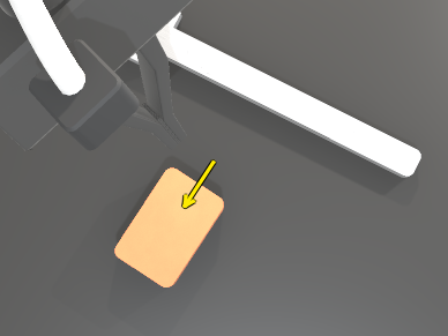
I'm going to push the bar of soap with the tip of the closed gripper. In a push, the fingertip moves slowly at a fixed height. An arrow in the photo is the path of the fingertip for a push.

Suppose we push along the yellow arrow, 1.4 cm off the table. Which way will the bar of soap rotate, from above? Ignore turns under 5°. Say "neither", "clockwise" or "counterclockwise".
neither
